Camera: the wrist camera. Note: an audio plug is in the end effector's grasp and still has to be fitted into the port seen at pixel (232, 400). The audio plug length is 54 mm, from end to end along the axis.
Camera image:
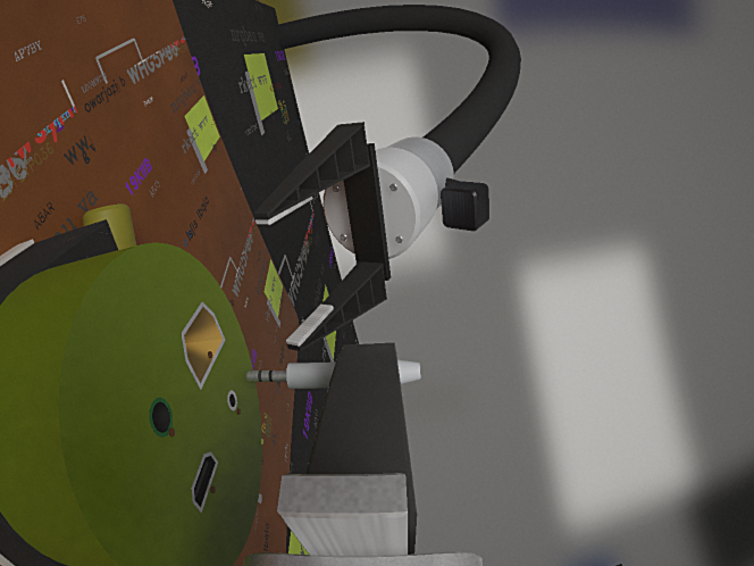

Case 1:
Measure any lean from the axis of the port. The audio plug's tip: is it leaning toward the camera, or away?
toward
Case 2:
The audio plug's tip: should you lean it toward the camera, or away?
away
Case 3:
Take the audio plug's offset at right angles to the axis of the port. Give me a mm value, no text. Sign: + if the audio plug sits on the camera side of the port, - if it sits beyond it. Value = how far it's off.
-9.2
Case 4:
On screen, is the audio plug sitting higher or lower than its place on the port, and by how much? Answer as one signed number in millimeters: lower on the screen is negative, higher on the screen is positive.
+7.1 mm
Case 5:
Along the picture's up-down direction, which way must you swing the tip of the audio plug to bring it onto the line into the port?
Downward
